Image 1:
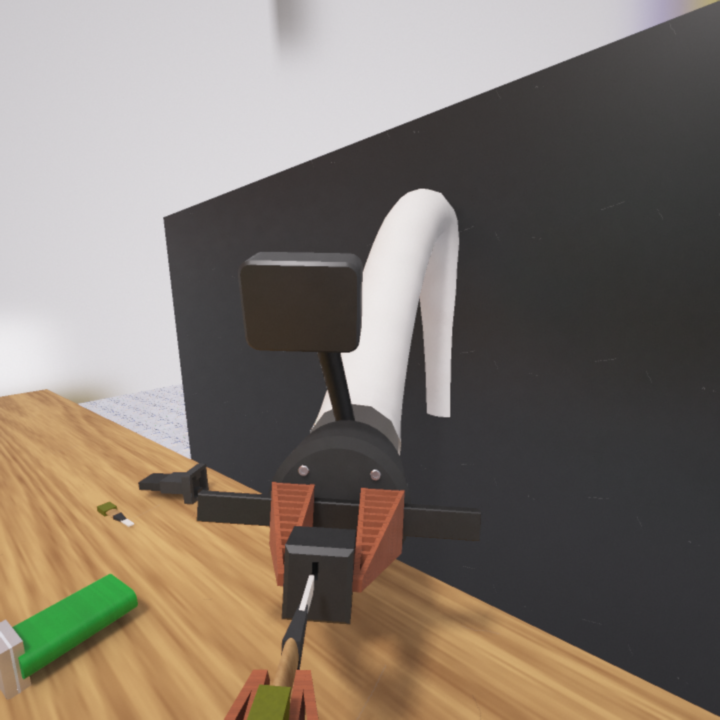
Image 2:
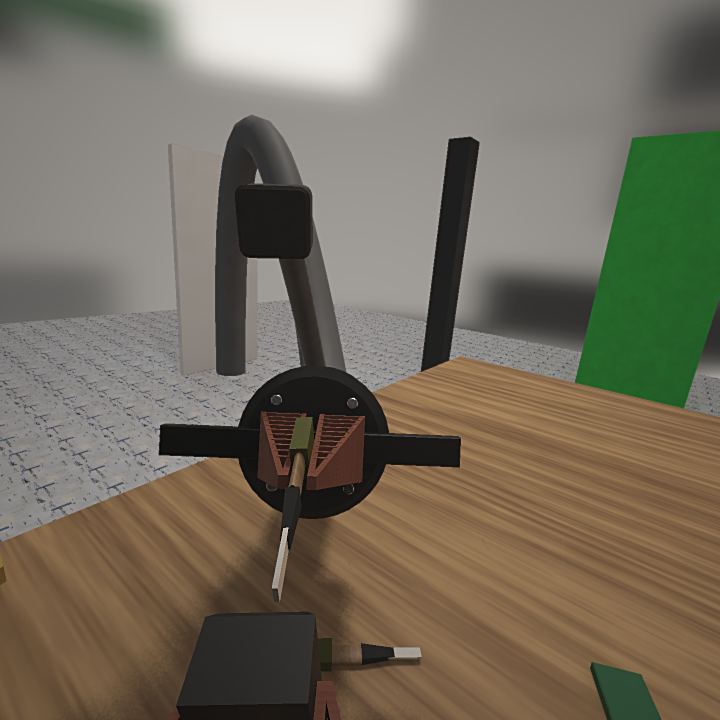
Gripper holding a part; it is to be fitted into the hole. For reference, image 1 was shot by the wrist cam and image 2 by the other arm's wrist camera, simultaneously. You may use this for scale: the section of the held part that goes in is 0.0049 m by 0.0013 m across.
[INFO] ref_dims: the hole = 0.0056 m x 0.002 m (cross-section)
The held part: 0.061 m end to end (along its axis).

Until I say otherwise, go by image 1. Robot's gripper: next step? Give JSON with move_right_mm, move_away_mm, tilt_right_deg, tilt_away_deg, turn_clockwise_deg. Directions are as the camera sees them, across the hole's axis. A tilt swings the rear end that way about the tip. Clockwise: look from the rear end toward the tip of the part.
{"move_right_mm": 0.0, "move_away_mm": 0.0, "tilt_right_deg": 0, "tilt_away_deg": 0, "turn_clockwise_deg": 0}
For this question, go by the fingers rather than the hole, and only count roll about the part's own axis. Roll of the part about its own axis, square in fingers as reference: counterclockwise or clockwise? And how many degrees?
4 degrees clockwise
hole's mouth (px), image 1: (315, 571)
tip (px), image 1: (311, 583)
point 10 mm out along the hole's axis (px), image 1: (309, 589)
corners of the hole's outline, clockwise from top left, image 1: (312, 561), (318, 562), (317, 580), (311, 580)
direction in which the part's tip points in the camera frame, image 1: [0.04, 0.01, 1.00]
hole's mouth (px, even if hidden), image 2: (269, 627)
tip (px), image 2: (275, 595)
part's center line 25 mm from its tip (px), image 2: (291, 508)
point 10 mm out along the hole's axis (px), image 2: (277, 582)
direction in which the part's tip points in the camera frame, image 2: [0.01, 0.43, -0.90]
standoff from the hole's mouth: 6.9 mm
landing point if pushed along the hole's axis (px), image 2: (270, 627)
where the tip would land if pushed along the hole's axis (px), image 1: (314, 571)
